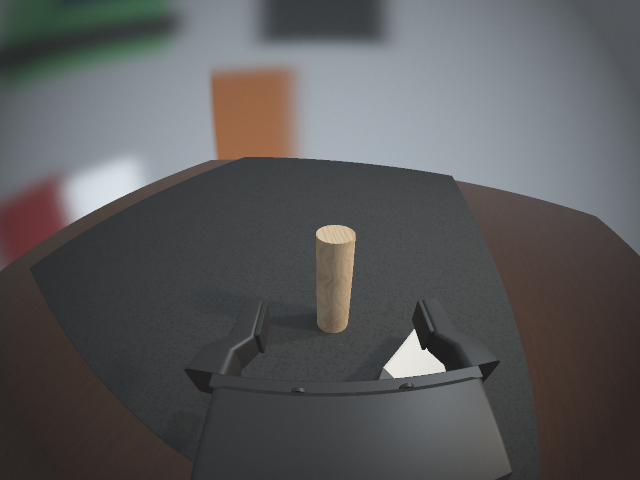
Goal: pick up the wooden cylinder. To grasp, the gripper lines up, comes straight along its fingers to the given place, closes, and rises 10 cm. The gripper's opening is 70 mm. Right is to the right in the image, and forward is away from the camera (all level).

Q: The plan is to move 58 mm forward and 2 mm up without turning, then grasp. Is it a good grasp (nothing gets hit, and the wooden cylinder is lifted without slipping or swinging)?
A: No.

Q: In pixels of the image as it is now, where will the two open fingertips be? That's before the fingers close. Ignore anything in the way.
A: (282, 246) and (388, 246)

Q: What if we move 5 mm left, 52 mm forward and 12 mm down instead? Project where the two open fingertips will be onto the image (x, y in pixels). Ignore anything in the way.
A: (276, 267) and (380, 267)

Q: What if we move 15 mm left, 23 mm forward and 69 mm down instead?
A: (267, 354) and (363, 355)

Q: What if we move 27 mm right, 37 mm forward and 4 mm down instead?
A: (324, 271) and (434, 270)

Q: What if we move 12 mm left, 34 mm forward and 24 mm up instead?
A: (253, 232) and (383, 232)
